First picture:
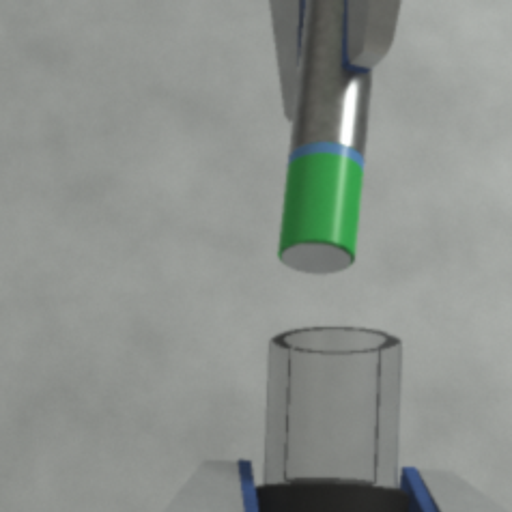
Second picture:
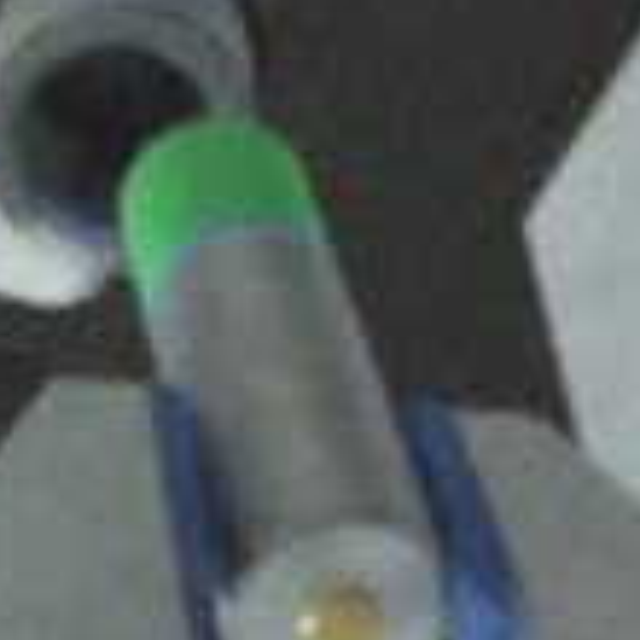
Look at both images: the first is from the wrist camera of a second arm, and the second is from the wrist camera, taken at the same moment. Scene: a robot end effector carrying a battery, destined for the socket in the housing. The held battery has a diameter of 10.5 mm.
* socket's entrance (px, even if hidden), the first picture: (335, 341)
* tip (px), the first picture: (315, 259)
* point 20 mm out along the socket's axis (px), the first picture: (340, 191)
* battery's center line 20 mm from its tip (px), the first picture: (329, 126)
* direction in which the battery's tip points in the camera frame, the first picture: [-0.12, 0.98, -0.18]
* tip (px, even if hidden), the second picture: (212, 200)
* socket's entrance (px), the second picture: (118, 142)
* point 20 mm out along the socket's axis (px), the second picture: (120, 245)
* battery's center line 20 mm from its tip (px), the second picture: (262, 363)
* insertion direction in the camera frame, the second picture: [0.08, -0.41, 0.91]
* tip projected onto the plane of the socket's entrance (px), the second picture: (205, 140)
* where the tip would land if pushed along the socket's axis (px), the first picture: (312, 347)
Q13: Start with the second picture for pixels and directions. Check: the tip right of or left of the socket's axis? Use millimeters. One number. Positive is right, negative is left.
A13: +5.3
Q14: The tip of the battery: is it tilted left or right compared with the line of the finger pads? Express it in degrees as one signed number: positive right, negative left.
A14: -3.8
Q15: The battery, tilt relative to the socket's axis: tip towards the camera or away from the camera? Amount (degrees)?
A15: 8.1 degrees towards
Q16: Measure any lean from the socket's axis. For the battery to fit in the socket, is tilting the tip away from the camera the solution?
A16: Yes
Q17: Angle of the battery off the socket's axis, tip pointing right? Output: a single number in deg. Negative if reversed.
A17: -4.9
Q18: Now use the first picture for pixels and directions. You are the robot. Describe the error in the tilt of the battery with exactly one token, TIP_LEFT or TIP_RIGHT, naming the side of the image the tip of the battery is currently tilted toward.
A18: TIP_LEFT
